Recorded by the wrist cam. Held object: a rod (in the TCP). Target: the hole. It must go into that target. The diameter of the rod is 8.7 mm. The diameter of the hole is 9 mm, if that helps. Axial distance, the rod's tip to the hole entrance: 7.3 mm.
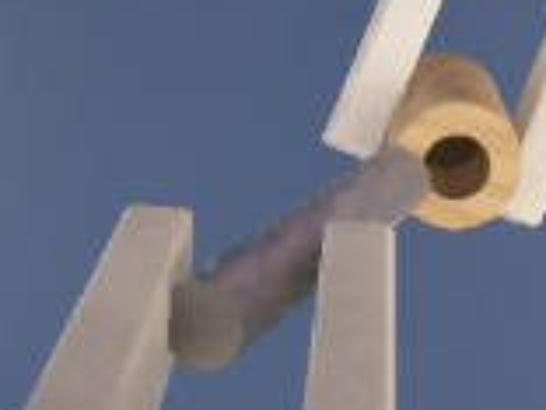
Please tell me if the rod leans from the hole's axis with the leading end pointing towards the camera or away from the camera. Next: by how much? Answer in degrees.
away, 7 deg
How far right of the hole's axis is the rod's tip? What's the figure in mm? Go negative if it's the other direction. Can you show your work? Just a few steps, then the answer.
Leading end at [397, 179], hole at [456, 167]
Gap along the axis ≈ 7.3 mm
Pushed straight in, it lands at [395, 162]
Its miss has a component of 58.8 px left
Scale that way ≈ 7.72 px/mm
Offset = 58.8 / 7.72 = 7.6 mm
So: -7.6
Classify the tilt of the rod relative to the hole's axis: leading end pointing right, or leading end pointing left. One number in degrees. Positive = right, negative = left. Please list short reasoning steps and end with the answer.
Leading end at [397, 179]
50 mm back along its center line: [223, 308]
If it were straight, that would be at [419, 344]
The difference has a component of 187.3 px left
At about 10.63 px/mm, that's 187.3 / 10.63 = 17.6 mm
Its tail end leans asin(17.6 / 50) = 21° that way, so its leading end points right
So: 21
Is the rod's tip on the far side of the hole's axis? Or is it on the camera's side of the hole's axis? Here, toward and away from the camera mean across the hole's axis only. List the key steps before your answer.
Leading end at [397, 179], hole at [456, 167]
Gap along the axis ≈ 7.3 mm
Pushed straight in, it lands at [395, 162]
Its miss has a component of 17.3 px towards the camera
Scale that way ≈ 7.37 px/mm
Offset = 17.3 / 7.37 = 2.3 mm
So: camera's side
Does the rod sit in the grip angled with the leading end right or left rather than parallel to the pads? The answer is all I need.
right
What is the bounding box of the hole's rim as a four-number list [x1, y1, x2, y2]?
[422, 134, 490, 200]
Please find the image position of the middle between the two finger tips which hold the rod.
[257, 268]
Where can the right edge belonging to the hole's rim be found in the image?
[490, 160]
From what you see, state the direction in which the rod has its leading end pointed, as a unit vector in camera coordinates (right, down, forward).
[0.33, -0.28, 0.90]
